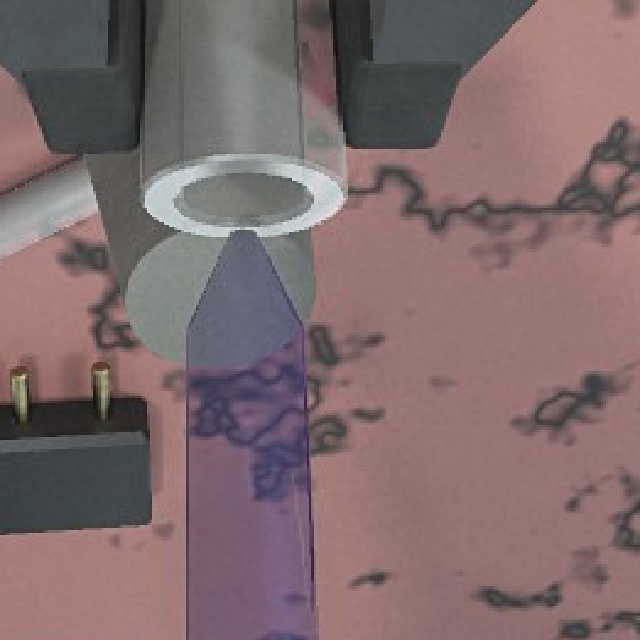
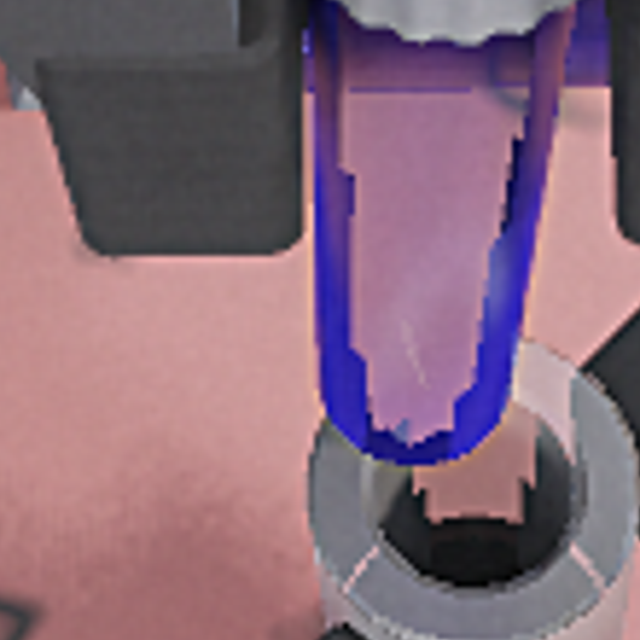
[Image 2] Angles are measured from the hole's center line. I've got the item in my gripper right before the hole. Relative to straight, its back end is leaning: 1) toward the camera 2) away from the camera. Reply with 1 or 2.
1
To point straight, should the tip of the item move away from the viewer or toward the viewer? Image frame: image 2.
toward
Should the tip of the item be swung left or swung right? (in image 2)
It should be swung right.
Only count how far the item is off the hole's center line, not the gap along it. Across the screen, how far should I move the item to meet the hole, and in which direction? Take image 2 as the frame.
3.1 mm to the right
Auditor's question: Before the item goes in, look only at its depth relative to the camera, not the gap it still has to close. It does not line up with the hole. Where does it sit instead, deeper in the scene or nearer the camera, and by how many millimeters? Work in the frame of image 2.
Deeper in the scene, 3.2 mm
